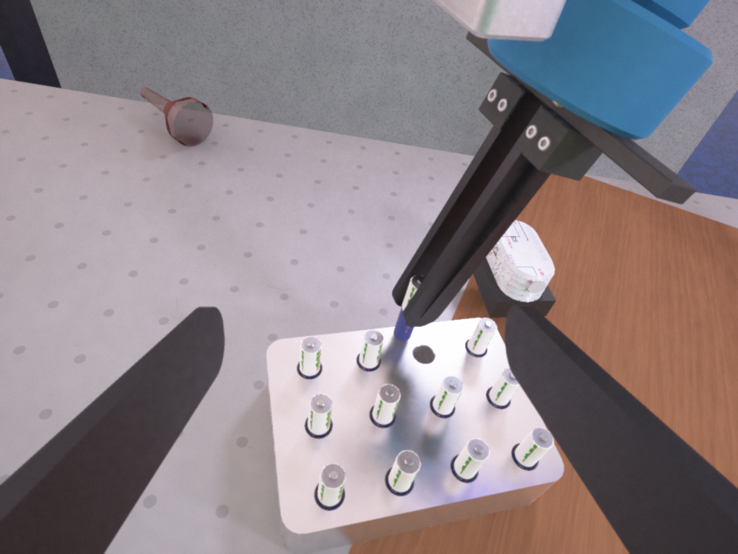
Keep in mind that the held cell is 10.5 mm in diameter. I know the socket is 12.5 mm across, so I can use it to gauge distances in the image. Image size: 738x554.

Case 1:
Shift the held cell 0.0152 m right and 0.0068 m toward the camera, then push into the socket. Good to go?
Yes. It's already straight, so go ahead.
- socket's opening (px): (423, 354)
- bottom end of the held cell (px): (402, 334)
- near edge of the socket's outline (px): (421, 362)
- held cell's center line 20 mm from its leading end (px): (410, 312)
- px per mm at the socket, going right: 1.8
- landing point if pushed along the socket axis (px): (401, 335)
